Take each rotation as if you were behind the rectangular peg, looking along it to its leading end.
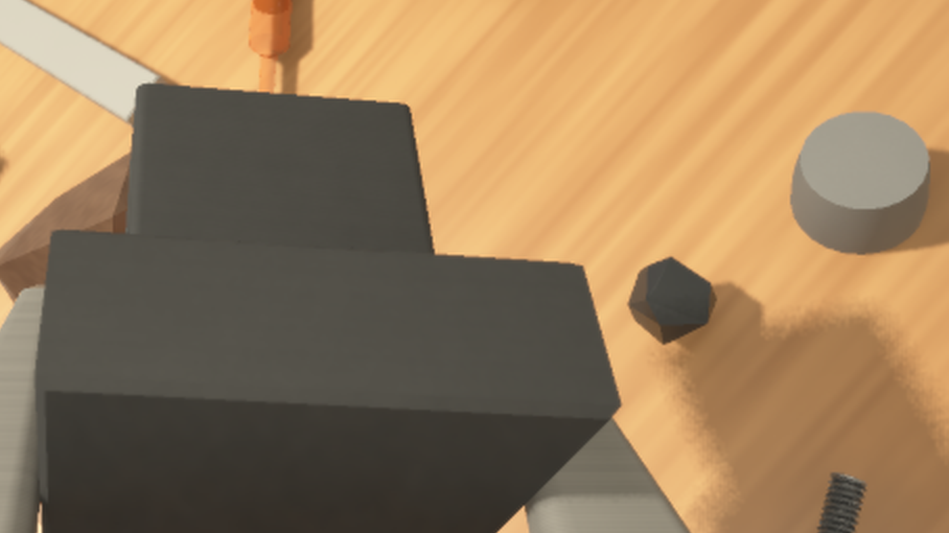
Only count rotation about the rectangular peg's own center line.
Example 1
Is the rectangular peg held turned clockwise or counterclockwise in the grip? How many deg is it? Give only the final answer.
clockwise, 7°
